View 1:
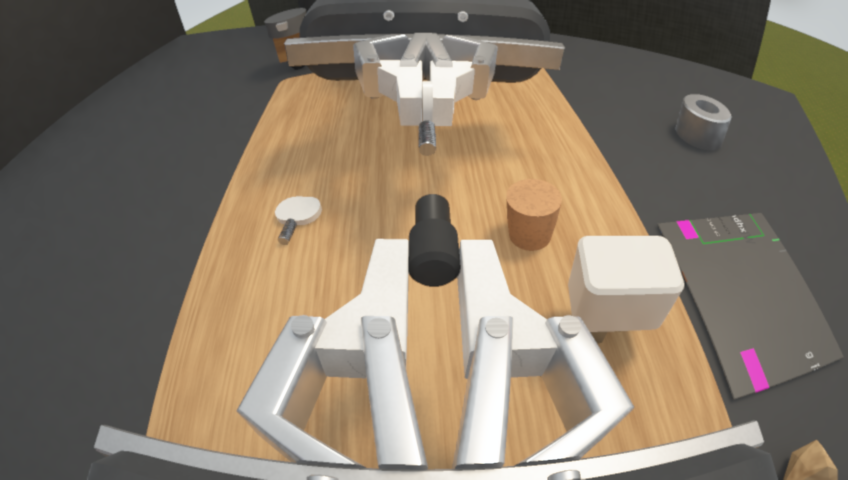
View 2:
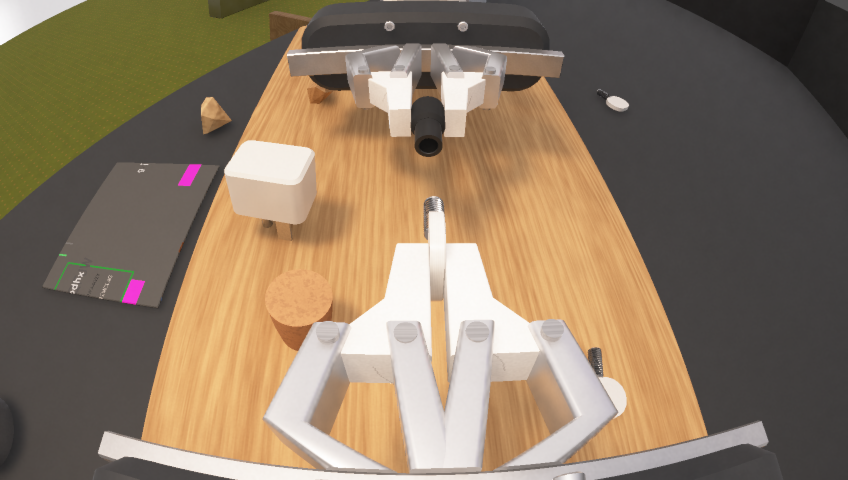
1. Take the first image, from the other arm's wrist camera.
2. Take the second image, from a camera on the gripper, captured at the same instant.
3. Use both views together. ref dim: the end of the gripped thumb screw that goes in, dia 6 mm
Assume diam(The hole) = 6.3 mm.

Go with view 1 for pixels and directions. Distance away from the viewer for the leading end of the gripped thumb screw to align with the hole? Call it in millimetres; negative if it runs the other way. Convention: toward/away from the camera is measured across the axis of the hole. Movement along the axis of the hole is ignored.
0.9
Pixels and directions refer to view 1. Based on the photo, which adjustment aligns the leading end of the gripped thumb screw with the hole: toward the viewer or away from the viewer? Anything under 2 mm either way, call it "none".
none
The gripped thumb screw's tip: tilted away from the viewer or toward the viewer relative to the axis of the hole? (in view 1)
Away
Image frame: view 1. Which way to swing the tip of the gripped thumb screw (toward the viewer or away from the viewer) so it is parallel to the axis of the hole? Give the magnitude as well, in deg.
6° toward
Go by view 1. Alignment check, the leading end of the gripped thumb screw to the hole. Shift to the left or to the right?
Right
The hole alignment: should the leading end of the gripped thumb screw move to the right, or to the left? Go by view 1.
Right
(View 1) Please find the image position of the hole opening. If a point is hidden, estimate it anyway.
[432, 207]
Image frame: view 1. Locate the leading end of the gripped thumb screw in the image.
[427, 149]
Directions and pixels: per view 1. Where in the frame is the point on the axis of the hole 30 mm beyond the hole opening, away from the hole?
[430, 148]
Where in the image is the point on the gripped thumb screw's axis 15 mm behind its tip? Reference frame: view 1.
[426, 123]
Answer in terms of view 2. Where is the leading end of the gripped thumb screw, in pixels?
[433, 203]
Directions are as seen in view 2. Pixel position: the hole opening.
[428, 146]
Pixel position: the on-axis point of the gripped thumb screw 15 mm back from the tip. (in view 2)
[435, 240]
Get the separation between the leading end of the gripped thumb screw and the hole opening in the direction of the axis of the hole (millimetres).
28.2
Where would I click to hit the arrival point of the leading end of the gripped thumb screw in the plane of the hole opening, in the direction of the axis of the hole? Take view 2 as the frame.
[431, 144]
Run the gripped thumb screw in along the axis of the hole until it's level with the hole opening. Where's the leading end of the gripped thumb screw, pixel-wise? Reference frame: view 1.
[428, 204]
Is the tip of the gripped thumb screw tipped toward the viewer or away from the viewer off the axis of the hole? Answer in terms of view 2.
Away
